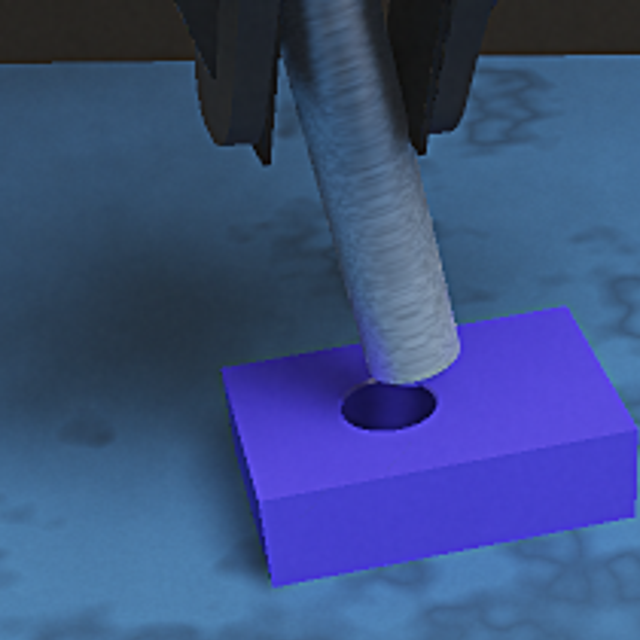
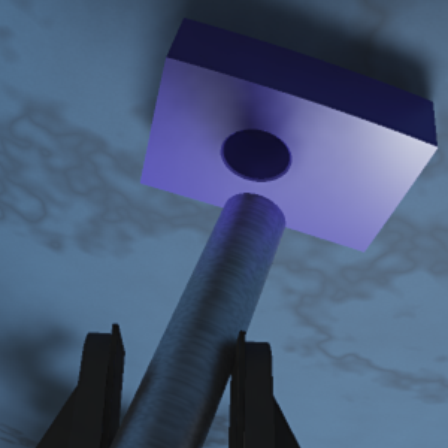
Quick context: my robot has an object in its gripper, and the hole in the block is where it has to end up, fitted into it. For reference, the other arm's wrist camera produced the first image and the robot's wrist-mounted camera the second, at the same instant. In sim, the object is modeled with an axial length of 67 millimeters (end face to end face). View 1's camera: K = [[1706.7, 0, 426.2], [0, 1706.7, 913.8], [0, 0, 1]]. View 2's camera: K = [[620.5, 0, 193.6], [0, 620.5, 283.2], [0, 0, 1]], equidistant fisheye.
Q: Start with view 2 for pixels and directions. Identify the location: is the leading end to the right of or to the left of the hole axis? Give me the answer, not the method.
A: right
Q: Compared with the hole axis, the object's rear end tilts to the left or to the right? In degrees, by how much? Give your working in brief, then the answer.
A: Leading end at x=256, y=212
50 mm back along its center line: x=171, y=412
If it were straight, that would be at x=210, y=432
The difference has a component of 41.7 px to the left
At about 5.96 px/mm, that's 41.7 / 5.96 = 7.0 mm
Its rear end leans asin(7.0 / 50) = 8° that way, so its leading end points to the right
Answer: left, 8°
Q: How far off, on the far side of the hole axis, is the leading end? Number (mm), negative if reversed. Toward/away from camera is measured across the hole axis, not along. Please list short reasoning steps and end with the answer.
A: View 2: leading end at x=256, y=212, hole at x=256, y=156
View 1: leading end at x=416, y=368, hole at x=388, y=403
Let g be the gap along the axis, d the offset away from view 2's camera, and s the offset to the right in view 2
s ≈ 2.5 mm
In view 2 it looks 11.6 mm out along the axis: 0.69 g + 0.72 d - 0.01 s = 11.6
In view 1 it looks 4.5 mm out along the axis: 0.85 g - 0.5 d + 0.15 s = 4.5
Solving: g = 9.2 mm, d = 7.4 mm
Answer: 7.4
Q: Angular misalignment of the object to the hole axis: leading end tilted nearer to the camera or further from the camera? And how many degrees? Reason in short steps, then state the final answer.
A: If it were straight, the object would be seen about 49° from end-on
It's seen about 45° from end-on
Its rear end leans 49 - 45 = 4° nearer to the camera, so its leading end points further from the camera
Answer: further, 4°
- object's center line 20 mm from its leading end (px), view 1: x=383, y=238
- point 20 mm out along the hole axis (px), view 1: x=376, y=279
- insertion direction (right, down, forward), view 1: [0.07, 0.67, 0.74]
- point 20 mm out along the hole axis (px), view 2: x=240, y=226
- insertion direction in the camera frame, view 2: [0.21, -0.81, 0.55]
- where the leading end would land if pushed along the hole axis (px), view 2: x=262, y=182
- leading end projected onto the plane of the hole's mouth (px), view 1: x=421, y=422
